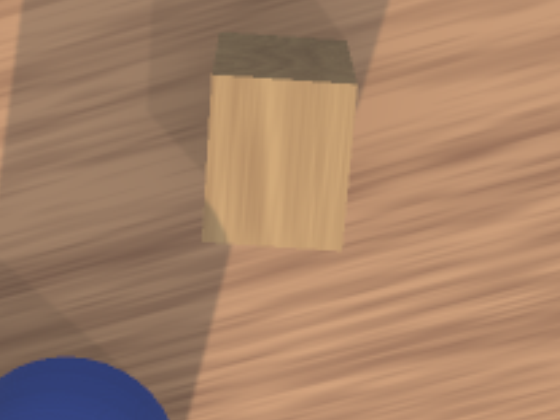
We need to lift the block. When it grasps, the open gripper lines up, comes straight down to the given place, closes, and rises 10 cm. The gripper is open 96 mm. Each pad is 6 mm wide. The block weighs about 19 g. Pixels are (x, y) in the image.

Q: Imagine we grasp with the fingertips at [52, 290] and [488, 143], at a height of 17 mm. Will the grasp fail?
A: Yes
